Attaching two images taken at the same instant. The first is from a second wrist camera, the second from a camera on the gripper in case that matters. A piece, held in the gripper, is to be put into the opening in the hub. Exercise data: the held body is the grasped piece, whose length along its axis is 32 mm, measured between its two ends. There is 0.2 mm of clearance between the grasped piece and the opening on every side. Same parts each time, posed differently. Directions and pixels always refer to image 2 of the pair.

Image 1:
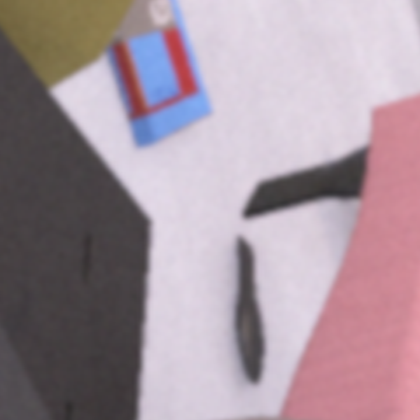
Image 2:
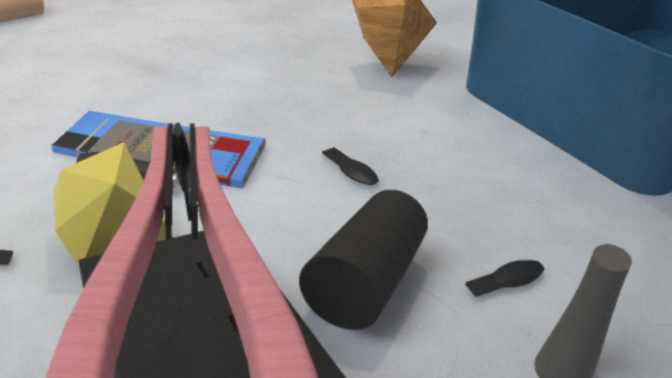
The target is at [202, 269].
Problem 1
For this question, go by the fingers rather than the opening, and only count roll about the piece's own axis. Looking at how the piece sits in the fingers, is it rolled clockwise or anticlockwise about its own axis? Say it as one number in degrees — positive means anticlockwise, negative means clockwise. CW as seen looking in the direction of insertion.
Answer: 1
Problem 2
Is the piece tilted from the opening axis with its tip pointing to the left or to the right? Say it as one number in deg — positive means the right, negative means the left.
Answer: 4
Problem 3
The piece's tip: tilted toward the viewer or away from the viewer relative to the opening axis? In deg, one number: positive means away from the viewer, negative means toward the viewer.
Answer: 12
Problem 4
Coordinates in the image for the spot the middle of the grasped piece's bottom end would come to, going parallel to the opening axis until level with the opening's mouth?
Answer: [192, 278]

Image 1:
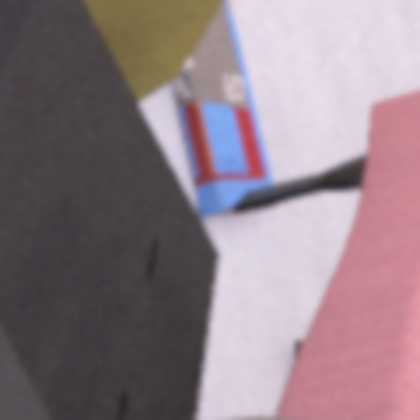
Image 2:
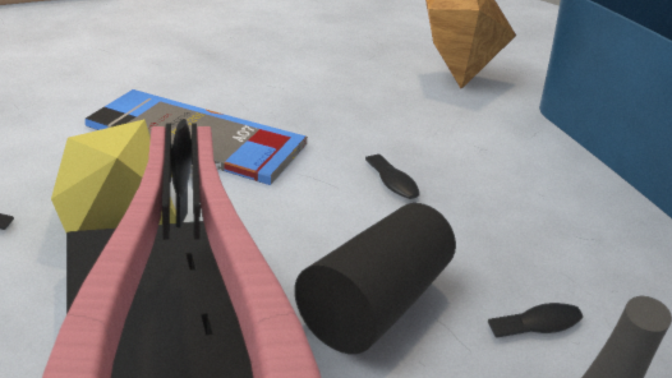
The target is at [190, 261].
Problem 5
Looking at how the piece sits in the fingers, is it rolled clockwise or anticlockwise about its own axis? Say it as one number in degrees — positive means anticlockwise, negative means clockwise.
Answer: -18
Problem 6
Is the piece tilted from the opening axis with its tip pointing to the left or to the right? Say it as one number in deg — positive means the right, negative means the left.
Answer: 0
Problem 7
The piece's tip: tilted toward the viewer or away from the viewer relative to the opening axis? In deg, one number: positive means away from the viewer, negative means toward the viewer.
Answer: 3
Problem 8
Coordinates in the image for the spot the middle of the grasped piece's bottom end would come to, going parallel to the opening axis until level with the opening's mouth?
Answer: [182, 253]

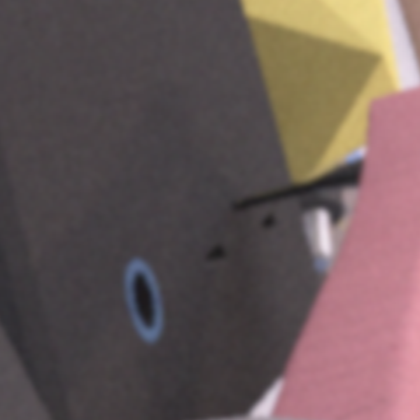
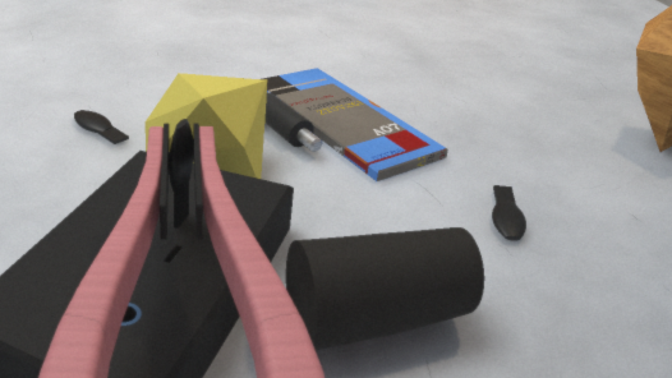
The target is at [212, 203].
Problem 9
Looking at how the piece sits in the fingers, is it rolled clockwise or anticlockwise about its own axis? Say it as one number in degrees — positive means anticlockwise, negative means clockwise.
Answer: -26
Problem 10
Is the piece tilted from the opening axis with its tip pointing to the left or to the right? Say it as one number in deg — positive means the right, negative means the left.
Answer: 0
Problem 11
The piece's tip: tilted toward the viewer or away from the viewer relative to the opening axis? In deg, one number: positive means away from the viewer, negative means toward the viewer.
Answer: 3
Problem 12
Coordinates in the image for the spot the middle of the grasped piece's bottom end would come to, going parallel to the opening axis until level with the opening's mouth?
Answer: [181, 222]

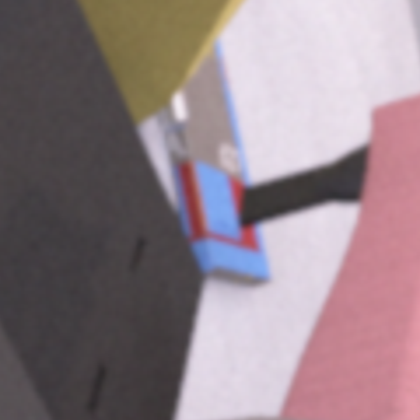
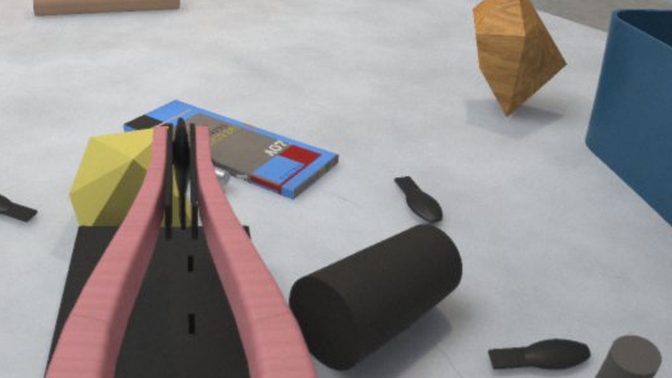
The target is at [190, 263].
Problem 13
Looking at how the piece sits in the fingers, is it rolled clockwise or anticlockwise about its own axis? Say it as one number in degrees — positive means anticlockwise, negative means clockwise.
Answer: 6
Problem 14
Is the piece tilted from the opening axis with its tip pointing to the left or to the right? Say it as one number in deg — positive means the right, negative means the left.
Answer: 0
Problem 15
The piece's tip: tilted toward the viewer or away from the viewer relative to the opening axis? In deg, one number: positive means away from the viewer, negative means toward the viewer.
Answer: 2
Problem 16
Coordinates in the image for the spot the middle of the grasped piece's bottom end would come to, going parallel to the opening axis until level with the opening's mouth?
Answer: [182, 263]
